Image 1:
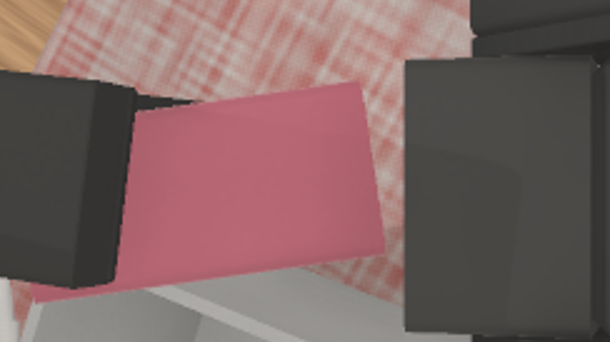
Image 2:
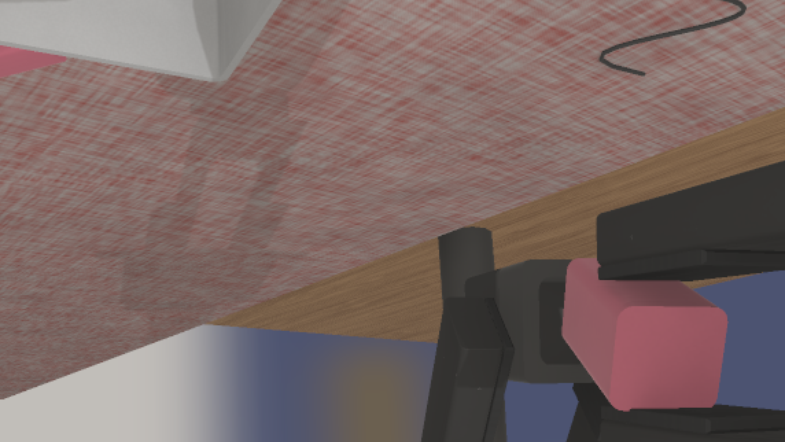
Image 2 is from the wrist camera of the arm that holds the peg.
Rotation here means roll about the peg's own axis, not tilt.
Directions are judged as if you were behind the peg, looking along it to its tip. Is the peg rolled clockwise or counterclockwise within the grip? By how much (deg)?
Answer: clockwise, 1°

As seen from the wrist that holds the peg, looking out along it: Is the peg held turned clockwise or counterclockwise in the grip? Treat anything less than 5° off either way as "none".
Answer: none
